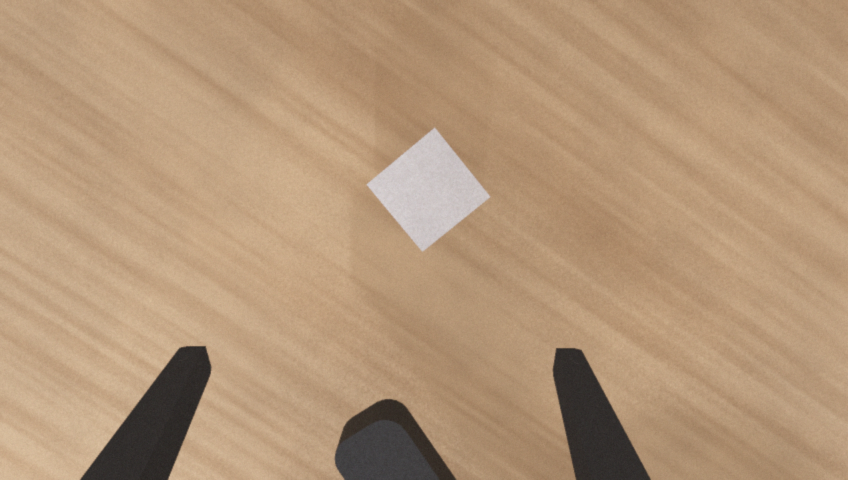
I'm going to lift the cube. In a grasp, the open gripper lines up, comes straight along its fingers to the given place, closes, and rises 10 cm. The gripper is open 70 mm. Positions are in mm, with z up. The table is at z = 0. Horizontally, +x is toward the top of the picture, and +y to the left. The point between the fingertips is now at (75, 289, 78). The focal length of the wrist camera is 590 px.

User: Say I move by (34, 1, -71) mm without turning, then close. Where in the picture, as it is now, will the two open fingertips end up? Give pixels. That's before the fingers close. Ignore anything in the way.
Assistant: (282, 175) and (505, 176)

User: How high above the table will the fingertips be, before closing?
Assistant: 7 mm

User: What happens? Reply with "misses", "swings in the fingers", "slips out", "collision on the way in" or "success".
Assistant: success
